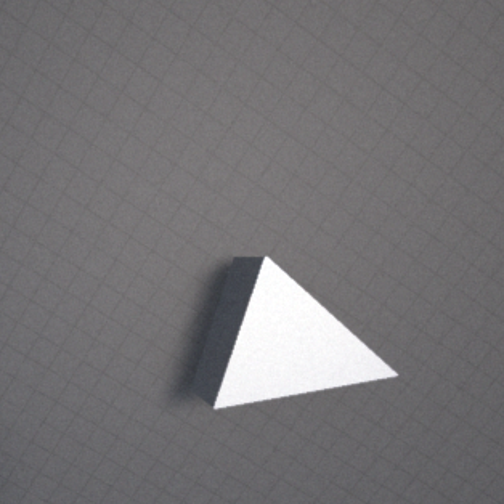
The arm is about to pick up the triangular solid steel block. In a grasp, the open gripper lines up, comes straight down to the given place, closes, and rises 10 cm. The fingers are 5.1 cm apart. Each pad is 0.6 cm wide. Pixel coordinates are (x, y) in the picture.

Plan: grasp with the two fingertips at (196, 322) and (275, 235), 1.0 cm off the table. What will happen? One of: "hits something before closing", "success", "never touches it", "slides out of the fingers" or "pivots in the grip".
slides out of the fingers
